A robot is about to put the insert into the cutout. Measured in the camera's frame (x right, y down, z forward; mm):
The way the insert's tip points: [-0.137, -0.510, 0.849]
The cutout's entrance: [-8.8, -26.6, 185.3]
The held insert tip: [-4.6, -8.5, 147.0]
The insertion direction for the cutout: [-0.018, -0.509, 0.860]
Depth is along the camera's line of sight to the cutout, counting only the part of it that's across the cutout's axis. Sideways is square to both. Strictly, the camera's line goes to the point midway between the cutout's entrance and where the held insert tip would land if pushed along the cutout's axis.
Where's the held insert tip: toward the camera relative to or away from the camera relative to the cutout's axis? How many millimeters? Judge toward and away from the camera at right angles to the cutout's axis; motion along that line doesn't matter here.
4 mm toward

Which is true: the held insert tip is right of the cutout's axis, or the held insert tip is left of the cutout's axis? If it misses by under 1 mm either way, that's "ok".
Right

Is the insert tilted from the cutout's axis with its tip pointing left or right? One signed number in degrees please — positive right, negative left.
-7
